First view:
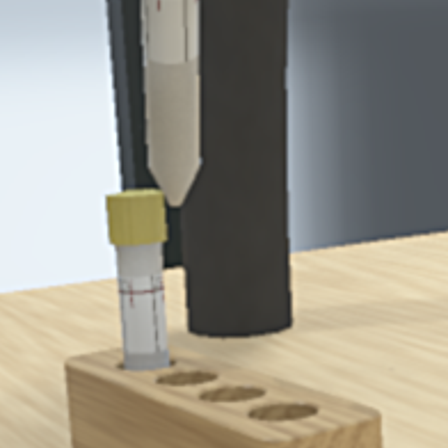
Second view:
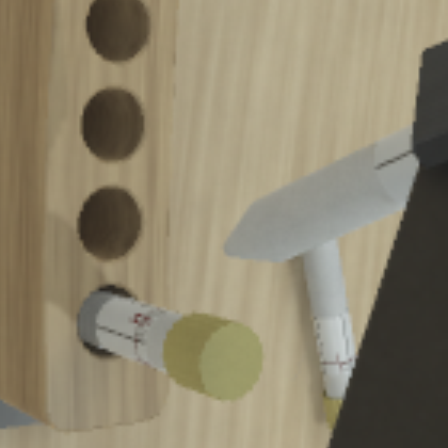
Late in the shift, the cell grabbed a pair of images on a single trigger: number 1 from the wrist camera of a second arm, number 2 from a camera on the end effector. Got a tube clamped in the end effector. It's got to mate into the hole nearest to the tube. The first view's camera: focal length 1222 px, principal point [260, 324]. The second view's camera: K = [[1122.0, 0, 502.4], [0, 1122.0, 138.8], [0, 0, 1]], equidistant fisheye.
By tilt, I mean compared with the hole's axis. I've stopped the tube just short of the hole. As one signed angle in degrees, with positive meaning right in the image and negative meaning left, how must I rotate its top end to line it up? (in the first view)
-2°
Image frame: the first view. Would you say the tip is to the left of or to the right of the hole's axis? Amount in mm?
Right, 0.2 mm
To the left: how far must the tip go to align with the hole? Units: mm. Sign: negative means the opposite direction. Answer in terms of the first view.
0.2
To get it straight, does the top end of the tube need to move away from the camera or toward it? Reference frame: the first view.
Away
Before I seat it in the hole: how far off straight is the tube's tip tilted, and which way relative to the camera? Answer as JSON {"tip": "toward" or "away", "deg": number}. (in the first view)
{"tip": "away", "deg": 27}
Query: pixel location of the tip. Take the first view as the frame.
[175, 202]
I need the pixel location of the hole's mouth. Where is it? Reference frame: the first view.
[186, 377]
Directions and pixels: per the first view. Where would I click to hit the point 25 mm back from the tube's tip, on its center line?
[172, 113]
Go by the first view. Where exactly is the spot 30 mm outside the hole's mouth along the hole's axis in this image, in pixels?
[178, 262]
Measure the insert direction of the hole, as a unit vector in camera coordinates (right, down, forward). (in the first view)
[0.06, 0.98, 0.20]
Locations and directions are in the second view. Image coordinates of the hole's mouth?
[111, 224]
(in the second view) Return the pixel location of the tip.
[228, 249]
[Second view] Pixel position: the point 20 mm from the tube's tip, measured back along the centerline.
[305, 214]
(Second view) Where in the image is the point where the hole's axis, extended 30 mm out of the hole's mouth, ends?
[186, 239]
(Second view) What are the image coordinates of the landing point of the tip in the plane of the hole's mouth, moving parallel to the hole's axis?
[110, 225]
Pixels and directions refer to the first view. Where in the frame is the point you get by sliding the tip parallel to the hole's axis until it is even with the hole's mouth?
[187, 376]
